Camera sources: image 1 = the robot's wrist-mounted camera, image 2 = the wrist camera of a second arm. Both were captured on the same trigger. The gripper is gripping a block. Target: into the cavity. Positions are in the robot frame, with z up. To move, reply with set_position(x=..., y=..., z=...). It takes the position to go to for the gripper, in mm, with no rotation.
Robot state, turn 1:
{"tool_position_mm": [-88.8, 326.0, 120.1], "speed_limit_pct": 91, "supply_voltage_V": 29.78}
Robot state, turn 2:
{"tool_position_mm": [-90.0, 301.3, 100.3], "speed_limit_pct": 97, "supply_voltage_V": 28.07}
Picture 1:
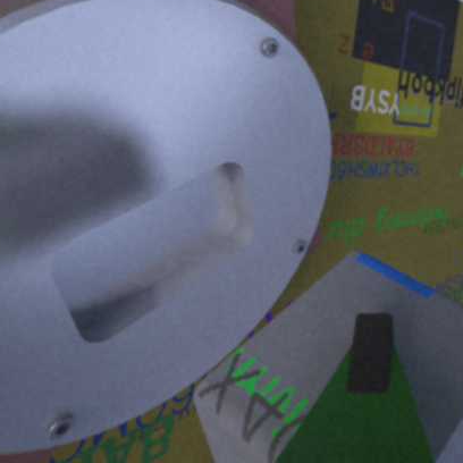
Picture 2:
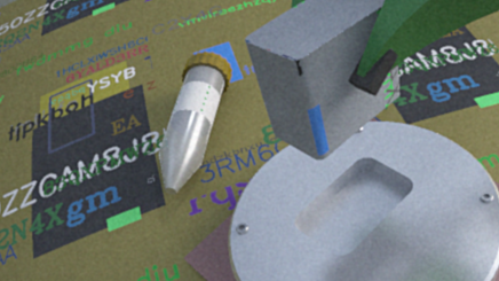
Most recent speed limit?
97%
